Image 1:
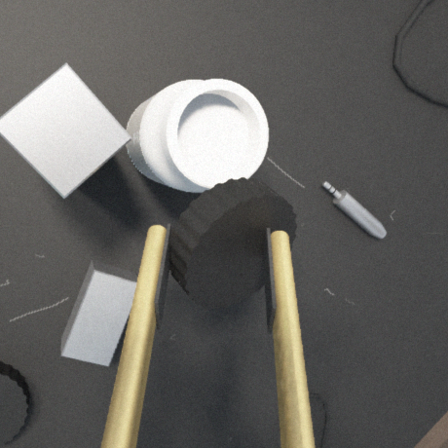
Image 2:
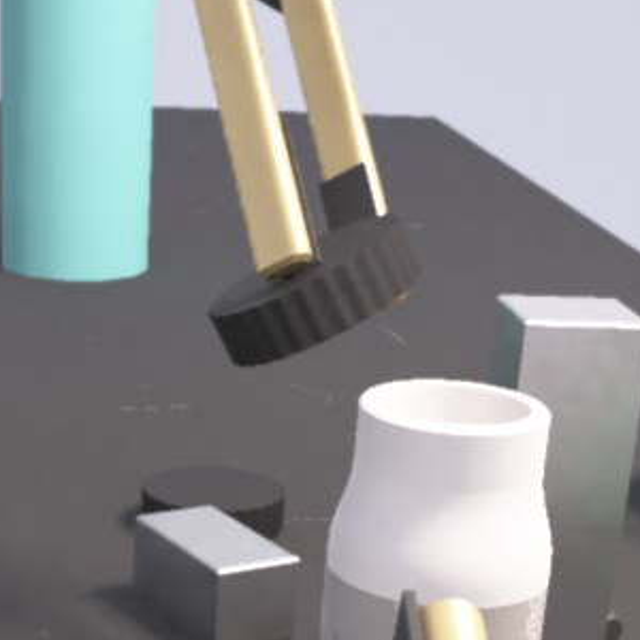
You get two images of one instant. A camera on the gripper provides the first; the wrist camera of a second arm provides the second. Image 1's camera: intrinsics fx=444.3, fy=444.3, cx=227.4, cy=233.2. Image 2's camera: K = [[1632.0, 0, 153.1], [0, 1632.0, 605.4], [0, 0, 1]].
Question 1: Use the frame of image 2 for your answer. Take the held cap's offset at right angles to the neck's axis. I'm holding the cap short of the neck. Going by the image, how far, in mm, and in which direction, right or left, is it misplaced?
27 mm, left

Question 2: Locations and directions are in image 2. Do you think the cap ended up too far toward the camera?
No

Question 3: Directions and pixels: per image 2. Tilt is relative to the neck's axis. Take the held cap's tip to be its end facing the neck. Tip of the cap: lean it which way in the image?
Left
